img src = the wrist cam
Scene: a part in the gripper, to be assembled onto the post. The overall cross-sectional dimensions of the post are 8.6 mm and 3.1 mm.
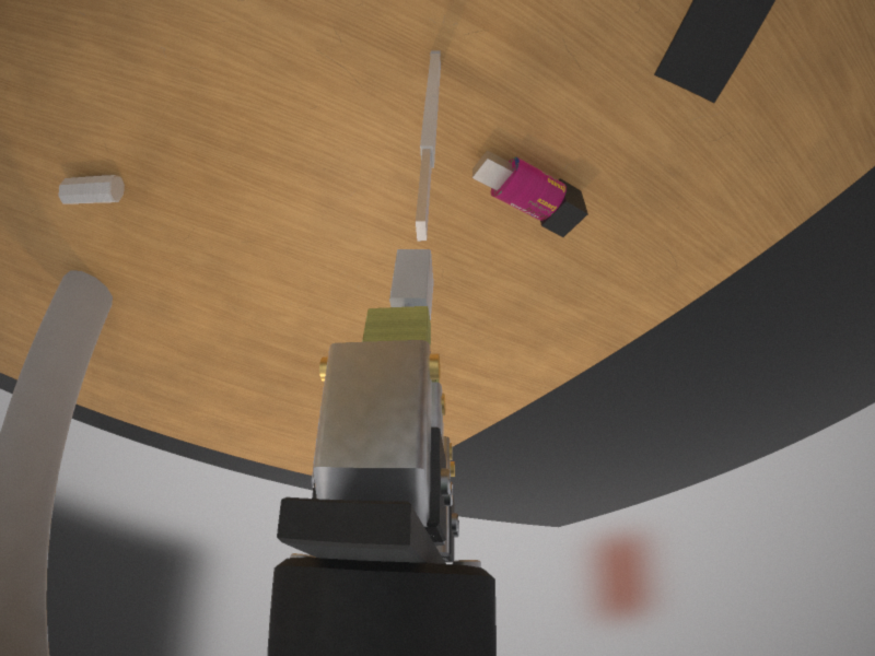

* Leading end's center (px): (416, 266)
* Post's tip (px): (421, 231)
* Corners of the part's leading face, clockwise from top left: (396, 248), (430, 248), (433, 283), (402, 283)
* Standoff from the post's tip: 19.8 mm
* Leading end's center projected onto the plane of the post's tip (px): (419, 221)
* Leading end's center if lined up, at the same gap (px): (417, 276)
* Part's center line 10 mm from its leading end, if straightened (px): (413, 293)

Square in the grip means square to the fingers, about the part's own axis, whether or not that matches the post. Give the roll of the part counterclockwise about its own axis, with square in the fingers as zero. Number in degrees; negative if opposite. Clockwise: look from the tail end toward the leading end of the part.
-2

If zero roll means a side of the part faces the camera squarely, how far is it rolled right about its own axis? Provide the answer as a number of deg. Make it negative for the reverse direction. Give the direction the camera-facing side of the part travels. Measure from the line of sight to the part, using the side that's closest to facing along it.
-9

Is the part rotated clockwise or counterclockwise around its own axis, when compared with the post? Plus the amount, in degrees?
Counterclockwise, 1 degree

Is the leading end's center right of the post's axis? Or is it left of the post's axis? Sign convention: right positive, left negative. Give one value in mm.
-0.7

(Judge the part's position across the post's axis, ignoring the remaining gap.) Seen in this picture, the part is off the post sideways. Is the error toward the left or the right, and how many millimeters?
Toward the left, 0.7 mm

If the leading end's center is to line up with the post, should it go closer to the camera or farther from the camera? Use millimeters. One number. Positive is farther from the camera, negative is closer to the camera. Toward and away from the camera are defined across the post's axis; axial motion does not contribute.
4.5

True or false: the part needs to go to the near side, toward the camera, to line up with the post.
False
